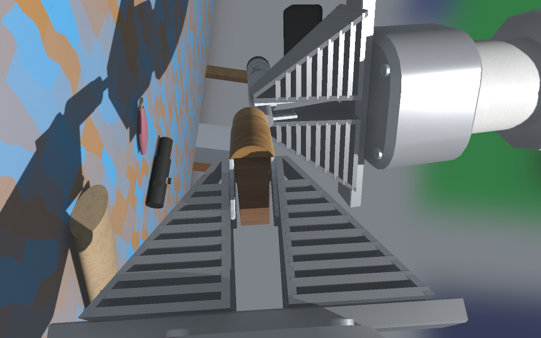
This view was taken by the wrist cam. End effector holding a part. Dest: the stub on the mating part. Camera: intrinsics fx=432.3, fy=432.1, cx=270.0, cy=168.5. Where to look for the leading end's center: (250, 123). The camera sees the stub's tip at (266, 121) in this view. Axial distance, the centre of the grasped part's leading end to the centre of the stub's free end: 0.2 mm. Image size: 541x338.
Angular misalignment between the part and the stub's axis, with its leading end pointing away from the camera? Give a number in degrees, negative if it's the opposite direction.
0.0

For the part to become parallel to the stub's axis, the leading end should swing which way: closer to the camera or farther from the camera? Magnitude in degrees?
0.0 degrees

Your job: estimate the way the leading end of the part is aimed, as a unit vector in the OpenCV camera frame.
[-0.06, -0.44, 0.90]

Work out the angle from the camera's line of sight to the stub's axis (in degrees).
19.9

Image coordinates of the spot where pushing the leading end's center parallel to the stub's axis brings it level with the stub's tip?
(250, 123)

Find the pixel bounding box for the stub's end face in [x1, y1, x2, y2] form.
[259, 114, 273, 128]

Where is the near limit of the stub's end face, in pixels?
(265, 114)

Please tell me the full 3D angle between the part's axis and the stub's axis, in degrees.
0.0
